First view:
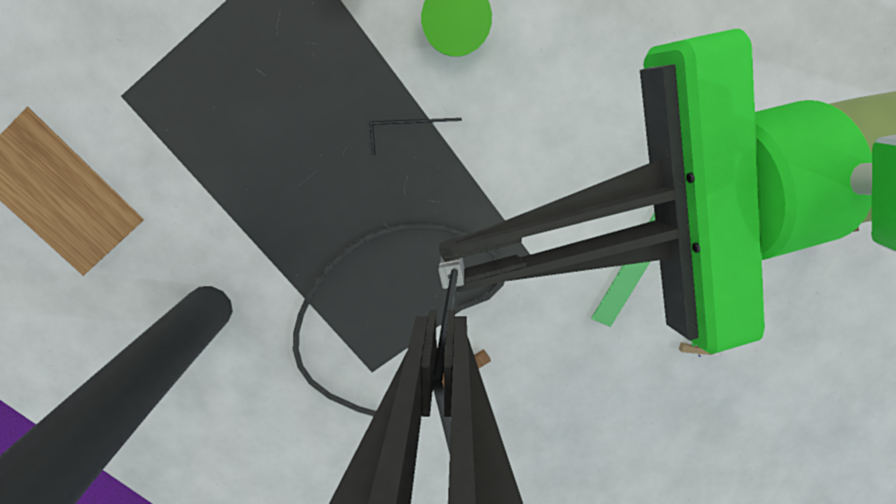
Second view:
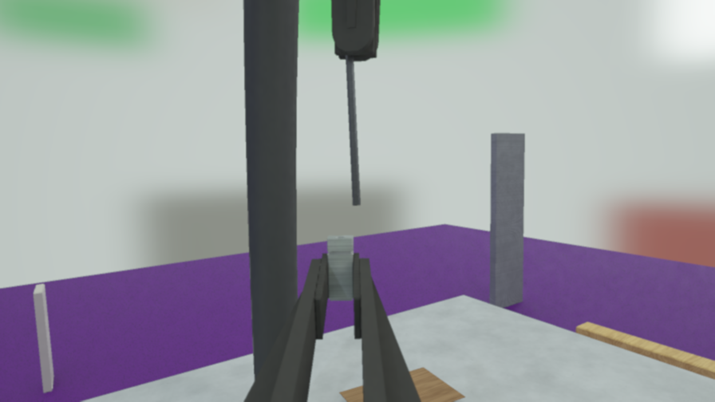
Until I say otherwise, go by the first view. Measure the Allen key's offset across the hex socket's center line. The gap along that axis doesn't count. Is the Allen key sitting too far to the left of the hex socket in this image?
No
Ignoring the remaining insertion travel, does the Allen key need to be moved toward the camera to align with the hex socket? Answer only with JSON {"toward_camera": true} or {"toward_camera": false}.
{"toward_camera": false}
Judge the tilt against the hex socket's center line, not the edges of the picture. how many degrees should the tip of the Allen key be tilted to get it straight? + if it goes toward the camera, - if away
-2°
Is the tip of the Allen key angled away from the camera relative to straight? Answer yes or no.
no
